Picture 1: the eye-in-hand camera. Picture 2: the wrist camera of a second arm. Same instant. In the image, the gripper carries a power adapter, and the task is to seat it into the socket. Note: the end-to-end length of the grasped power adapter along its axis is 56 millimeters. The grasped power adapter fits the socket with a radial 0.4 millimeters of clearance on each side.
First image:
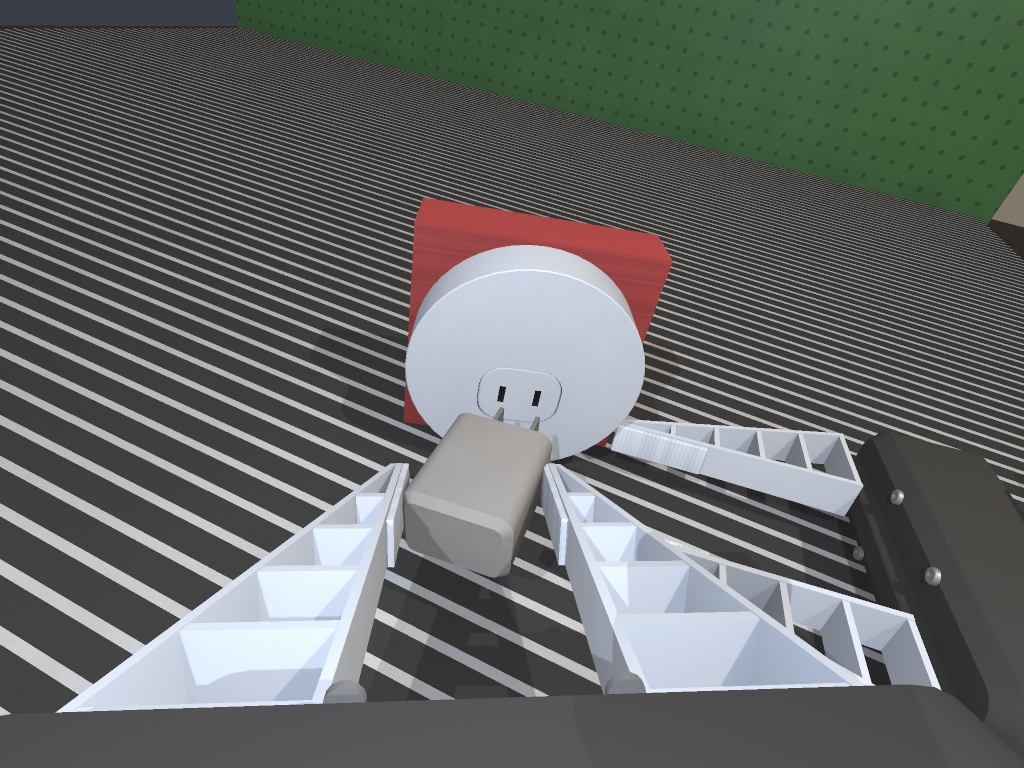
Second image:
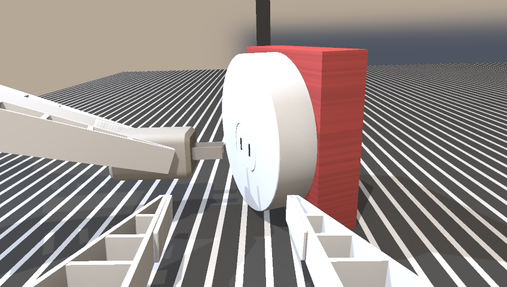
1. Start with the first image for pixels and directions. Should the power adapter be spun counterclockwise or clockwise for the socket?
Clockwise

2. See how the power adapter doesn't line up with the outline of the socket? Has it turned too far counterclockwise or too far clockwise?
counterclockwise

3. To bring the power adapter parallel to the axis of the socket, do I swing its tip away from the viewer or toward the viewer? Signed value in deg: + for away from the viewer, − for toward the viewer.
-4

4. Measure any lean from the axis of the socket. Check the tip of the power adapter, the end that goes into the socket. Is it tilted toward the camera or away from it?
Away from it

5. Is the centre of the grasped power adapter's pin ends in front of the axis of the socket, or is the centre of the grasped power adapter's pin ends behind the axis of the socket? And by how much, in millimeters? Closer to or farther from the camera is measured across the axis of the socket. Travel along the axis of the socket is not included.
0 mm

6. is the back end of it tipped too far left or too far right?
left

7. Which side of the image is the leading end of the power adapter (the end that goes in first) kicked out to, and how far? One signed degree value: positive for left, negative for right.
-19°
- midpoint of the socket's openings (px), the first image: (519, 396)
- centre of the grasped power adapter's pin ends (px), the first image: (519, 418)
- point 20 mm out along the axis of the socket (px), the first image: (519, 434)
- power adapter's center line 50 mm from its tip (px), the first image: (460, 525)
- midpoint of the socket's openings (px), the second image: (245, 147)
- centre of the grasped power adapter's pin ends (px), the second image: (223, 150)
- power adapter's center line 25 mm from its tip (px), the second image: (176, 151)
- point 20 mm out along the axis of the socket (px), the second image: (209, 152)
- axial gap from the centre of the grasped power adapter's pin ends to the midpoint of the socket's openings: 12 mm
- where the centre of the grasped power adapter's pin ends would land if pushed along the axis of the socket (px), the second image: (245, 146)
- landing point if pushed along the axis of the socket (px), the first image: (519, 396)
